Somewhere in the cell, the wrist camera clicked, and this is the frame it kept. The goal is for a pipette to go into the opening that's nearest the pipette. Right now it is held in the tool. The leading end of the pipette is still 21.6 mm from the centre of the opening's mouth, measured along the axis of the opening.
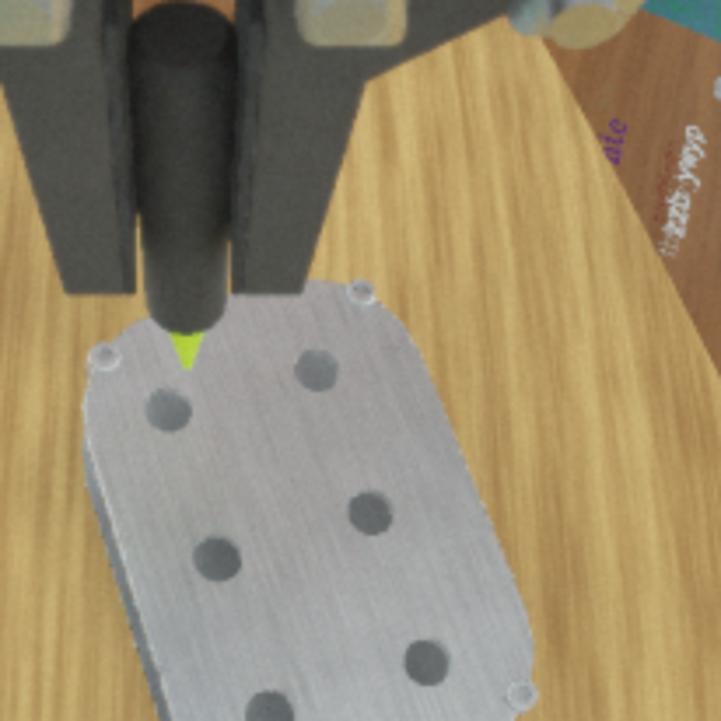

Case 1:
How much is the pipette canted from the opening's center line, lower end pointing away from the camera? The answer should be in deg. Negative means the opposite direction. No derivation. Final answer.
1
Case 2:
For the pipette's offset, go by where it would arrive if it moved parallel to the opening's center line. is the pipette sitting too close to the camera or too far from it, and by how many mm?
too close to the camera, 3 mm
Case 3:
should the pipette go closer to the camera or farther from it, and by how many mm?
farther from the camera, 3 mm
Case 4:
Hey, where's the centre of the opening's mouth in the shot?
(168, 409)
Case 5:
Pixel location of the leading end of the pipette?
(187, 364)
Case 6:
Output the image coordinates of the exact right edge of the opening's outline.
(192, 414)
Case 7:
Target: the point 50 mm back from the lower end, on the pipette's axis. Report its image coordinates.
(183, 123)
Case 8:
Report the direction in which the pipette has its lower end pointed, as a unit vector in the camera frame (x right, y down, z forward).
[0.01, 0.51, 0.86]
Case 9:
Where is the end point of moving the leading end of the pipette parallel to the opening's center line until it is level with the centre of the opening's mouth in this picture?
(173, 428)
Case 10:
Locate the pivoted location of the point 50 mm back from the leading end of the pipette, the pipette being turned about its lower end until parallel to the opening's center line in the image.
(237, 123)
